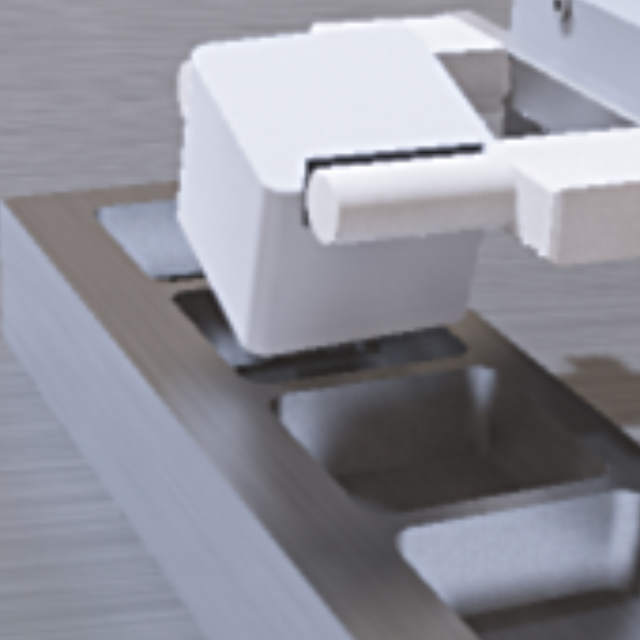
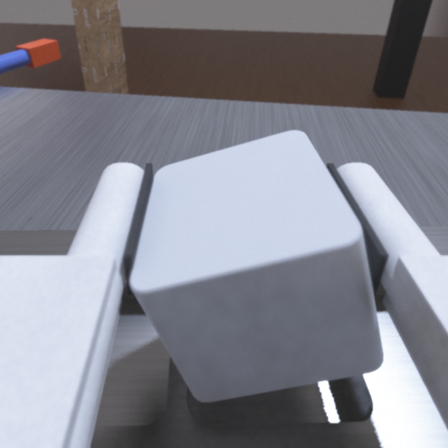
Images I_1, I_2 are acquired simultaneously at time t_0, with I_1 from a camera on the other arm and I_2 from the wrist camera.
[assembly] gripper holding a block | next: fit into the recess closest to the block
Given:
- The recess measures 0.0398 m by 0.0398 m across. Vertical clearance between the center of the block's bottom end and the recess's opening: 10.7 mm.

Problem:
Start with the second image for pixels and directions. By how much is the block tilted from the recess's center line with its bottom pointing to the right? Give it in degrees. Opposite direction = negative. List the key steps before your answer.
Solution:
Bottom at (269, 299)
30 mm back along its center line: (235, 202)
If it were straight, that would be at (282, 201)
The difference has a component of 47.0 px to the left
At about 5.0 px/mm, that's 47.0 / 5.0 = 9.4 mm
Its top leans asin(9.4 / 30) = 18° that way, so its bottom points to the right
Answer: +18
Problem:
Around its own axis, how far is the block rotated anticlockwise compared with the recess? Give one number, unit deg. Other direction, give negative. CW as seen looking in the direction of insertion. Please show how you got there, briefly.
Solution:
Across its bottom, its midline runs from (193, 315) to (350, 281)
Matched to the recess, that would run from (193, 316) to (350, 280)
So it's rolled about 1° clockwise
Answer: -1
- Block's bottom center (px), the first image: (320, 263)
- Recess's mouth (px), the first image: (316, 322)
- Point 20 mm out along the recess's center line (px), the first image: (322, 209)
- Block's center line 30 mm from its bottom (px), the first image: (342, 114)
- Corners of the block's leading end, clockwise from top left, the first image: (171, 208), (382, 177), (474, 321), (249, 360)
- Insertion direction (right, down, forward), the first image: [-0.05, 0.91, 0.40]
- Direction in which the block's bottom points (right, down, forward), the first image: [-0.12, 0.74, 0.66]
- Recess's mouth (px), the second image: (266, 326)
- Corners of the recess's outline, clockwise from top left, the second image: (189, 263), (319, 261), (381, 421), (186, 424)
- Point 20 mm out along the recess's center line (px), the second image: (273, 272)
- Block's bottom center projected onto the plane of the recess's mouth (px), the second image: (265, 326)
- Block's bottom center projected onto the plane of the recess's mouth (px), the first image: (317, 322)
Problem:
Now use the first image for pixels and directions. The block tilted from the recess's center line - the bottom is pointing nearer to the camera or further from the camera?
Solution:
Further
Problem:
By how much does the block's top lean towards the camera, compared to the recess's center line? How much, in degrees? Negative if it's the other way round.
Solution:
+18
